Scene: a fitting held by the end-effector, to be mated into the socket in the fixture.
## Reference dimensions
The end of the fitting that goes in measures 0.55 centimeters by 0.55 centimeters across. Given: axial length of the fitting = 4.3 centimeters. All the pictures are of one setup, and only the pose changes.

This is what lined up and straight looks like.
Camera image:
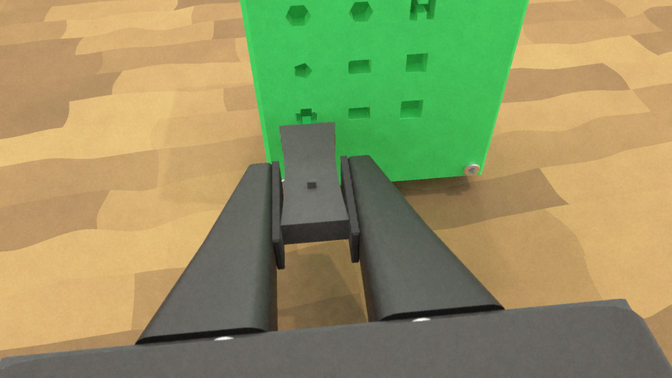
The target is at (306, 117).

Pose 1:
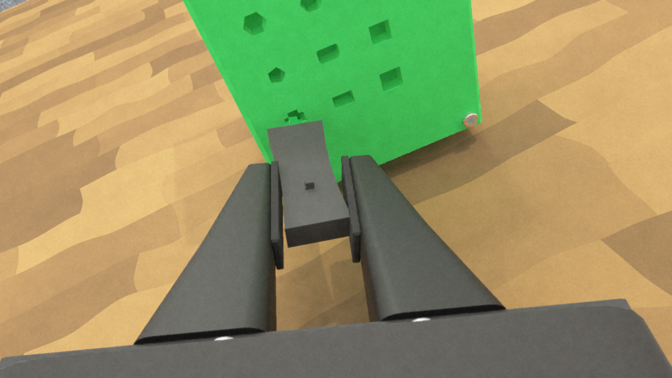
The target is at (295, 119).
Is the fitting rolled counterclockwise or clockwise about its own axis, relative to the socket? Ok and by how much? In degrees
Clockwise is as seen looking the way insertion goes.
Clockwise, 13°
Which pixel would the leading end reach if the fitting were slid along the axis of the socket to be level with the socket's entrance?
(290, 115)
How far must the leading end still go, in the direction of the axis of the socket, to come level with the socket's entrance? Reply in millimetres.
4.9 mm

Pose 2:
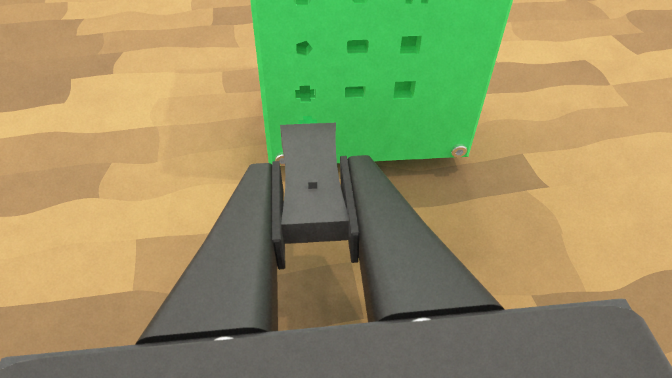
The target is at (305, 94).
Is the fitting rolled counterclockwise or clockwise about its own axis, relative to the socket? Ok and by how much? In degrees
0°
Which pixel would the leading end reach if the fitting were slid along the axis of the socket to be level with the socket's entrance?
(305, 94)
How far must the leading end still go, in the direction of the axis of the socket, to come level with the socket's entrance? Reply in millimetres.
15.1 mm

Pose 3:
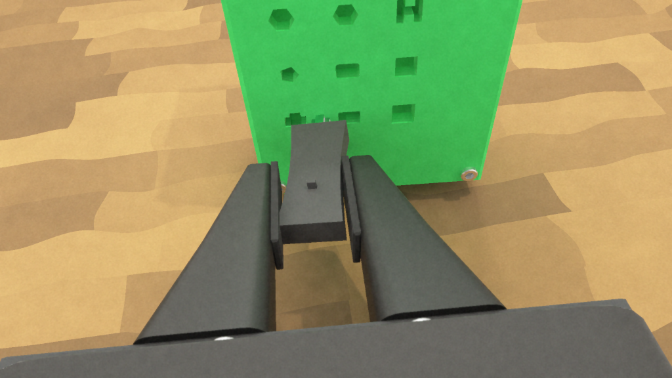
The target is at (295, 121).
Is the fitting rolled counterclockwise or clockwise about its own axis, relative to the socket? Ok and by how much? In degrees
Counterclockwise, 6°
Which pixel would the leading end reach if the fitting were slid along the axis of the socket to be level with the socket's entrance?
(321, 120)
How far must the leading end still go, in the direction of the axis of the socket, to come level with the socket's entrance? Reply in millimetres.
0.4 mm

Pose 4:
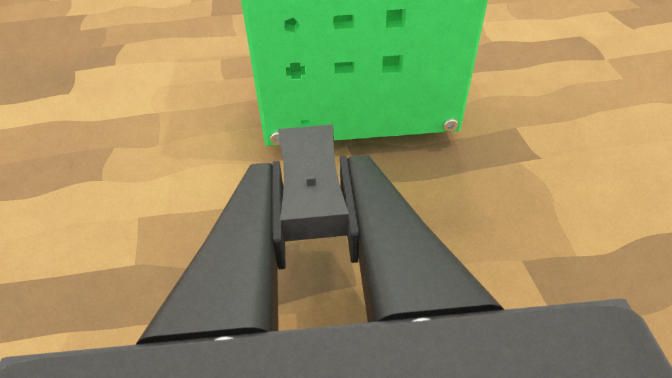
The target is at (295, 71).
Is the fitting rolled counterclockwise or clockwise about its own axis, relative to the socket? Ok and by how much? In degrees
0°
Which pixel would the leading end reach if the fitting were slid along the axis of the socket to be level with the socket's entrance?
(302, 82)
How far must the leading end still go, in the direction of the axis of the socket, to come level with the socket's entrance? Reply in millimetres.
24.7 mm

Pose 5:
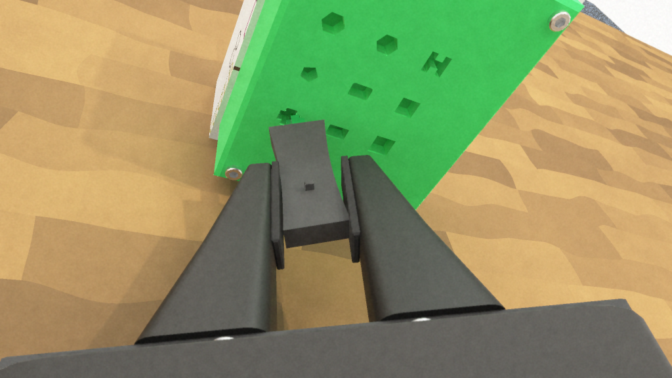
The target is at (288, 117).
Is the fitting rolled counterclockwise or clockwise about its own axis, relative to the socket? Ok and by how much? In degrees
Counterclockwise, 26°
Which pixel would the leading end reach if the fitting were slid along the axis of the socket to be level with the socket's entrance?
(295, 117)
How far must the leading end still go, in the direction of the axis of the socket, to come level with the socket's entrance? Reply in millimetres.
2.4 mm

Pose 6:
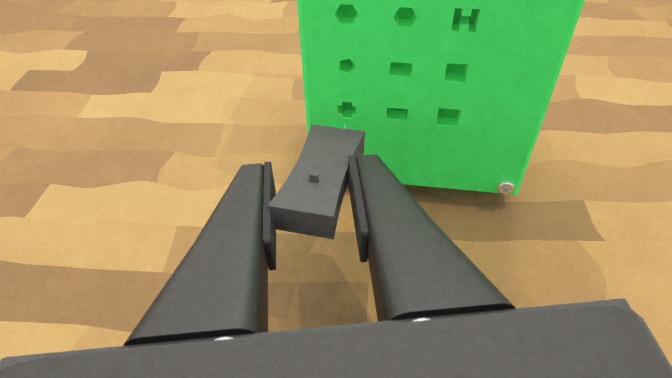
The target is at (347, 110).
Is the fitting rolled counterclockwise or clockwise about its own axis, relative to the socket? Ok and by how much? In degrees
0°
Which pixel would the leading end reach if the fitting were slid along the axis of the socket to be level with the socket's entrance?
(347, 104)
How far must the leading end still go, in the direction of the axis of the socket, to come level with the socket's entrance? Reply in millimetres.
13.2 mm

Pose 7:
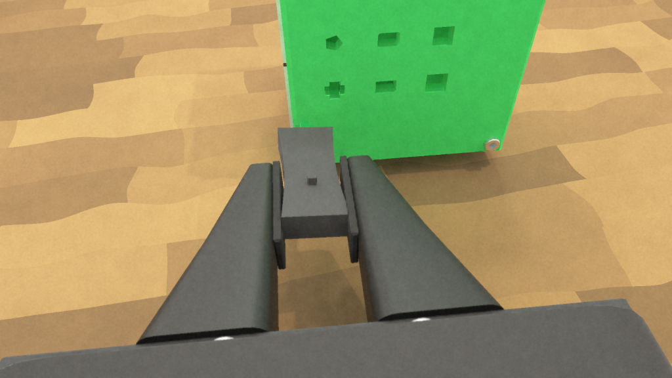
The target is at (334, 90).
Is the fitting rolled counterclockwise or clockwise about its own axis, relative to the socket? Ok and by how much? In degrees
Clockwise, 5°
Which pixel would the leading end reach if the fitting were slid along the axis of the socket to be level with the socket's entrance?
(302, 104)
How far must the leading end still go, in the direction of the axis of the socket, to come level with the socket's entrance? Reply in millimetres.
12.1 mm
